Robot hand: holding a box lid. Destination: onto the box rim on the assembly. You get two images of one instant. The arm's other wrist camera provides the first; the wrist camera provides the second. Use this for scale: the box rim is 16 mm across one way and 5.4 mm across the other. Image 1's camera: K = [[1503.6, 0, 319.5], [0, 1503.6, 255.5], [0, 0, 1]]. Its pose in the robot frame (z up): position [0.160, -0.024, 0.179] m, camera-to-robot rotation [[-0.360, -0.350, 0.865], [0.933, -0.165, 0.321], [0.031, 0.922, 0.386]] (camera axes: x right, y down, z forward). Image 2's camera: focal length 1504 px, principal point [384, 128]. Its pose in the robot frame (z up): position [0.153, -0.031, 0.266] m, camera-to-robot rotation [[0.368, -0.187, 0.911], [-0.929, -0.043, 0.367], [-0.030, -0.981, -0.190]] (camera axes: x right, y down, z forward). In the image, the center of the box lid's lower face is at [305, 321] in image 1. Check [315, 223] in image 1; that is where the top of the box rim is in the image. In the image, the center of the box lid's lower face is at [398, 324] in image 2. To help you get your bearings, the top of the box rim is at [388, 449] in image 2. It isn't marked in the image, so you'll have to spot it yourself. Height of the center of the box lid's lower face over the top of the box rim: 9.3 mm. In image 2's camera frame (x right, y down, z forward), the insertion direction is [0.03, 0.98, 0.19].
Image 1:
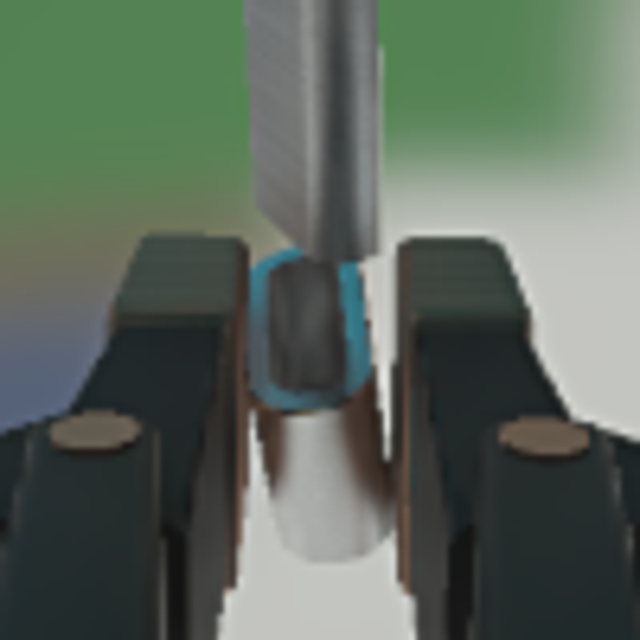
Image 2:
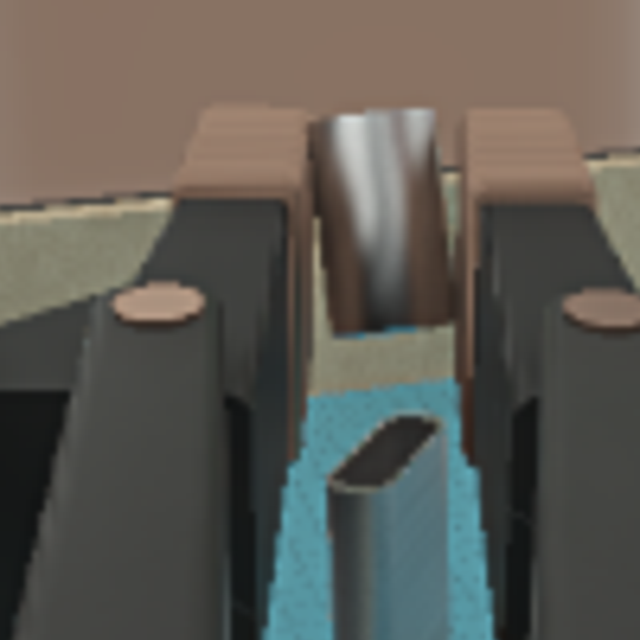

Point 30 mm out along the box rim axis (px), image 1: [327, 570]
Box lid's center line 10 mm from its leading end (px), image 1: [322, 416]
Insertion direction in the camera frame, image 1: [-0.03, -0.92, -0.39]
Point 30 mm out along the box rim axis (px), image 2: [376, 71]
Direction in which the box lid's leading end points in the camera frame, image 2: [0.12, 0.99, -0.06]
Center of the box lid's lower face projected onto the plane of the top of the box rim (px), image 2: [401, 434]
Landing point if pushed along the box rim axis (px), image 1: [301, 209]

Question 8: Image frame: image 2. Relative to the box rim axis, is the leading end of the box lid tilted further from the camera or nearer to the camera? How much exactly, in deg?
14° nearer

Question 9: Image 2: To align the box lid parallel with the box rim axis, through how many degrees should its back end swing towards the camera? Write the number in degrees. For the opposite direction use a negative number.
14

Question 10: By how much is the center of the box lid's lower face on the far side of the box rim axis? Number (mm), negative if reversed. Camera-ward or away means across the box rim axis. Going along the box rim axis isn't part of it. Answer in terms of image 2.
3.0

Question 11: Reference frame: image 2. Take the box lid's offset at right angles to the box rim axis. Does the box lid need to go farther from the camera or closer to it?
Closer to the camera, by 3.0 mm.

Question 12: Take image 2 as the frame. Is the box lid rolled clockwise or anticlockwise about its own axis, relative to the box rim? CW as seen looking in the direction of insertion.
Anticlockwise

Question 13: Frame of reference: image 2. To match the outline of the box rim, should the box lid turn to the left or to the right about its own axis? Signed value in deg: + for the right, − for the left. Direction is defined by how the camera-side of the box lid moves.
-19

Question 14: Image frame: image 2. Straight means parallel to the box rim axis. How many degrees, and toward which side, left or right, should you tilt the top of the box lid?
5 degrees, right

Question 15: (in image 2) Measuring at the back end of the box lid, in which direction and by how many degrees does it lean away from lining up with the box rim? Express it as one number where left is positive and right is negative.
+5°

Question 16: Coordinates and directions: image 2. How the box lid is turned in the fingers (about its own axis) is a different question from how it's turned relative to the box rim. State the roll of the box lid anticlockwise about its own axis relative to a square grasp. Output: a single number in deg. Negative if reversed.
-4

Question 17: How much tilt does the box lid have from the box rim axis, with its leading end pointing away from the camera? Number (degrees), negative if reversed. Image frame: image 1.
-14

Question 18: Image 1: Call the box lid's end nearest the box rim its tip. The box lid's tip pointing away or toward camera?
toward
